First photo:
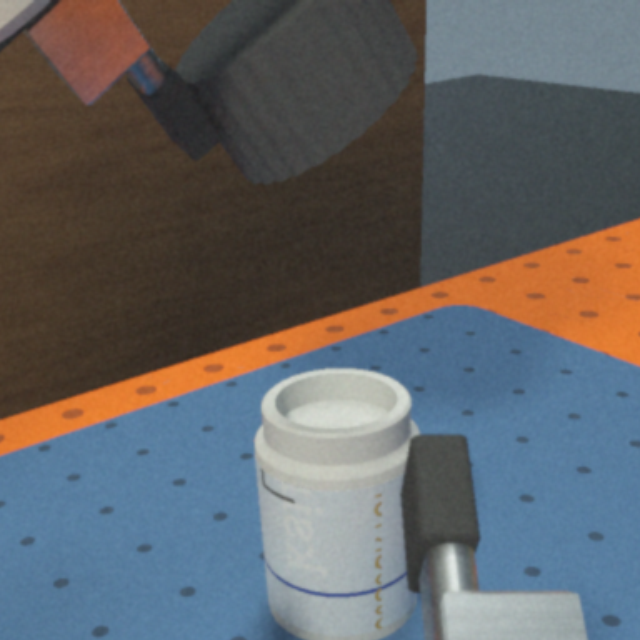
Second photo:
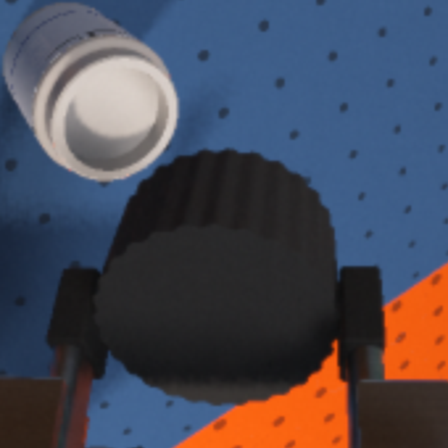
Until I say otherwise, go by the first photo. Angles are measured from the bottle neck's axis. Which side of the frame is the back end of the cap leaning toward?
Left

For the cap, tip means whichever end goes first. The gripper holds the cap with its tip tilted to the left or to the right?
The tip is tilted to the right.

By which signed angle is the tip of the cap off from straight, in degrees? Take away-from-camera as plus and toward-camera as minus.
+13°

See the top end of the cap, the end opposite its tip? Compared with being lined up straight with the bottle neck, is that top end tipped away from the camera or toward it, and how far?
Toward the camera, 13 degrees.

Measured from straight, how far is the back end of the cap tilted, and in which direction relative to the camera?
13°, toward the camera
